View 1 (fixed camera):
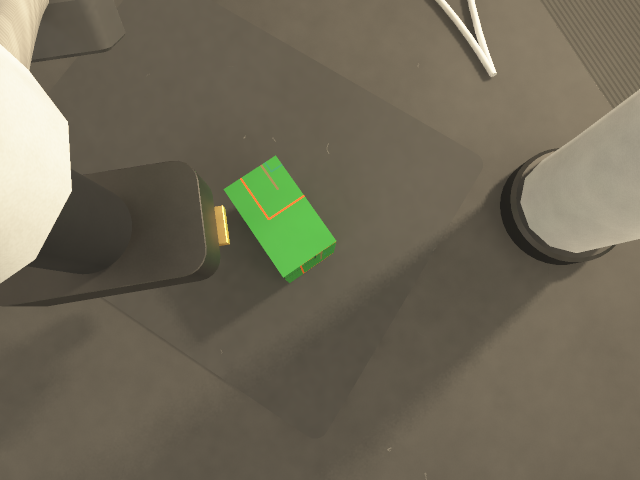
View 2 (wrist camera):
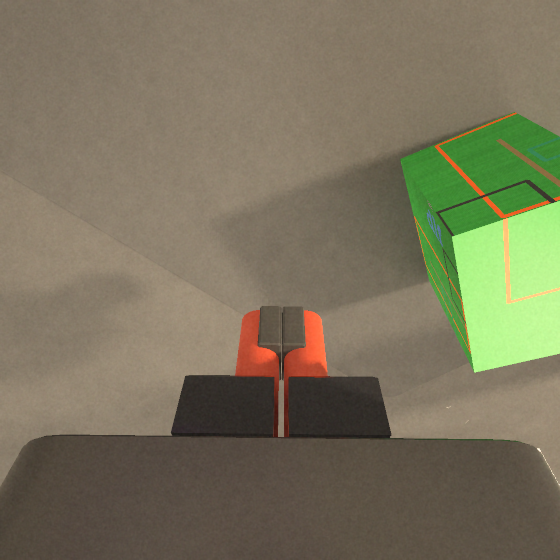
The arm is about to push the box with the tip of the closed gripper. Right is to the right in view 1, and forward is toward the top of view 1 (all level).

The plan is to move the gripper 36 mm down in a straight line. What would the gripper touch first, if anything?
Nothing
